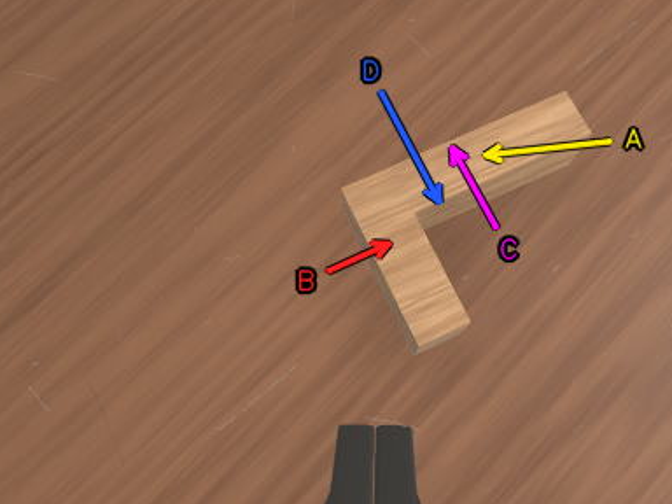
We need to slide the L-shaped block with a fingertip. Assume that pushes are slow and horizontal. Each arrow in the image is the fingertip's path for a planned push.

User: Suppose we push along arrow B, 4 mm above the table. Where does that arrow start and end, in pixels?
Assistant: From [328, 271] to [388, 243]

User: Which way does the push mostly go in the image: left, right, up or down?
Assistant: right

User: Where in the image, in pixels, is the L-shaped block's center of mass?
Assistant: [447, 209]

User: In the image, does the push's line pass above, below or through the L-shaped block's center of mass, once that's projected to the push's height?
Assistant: Through it

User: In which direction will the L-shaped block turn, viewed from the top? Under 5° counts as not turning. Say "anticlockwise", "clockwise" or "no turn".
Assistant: no turn
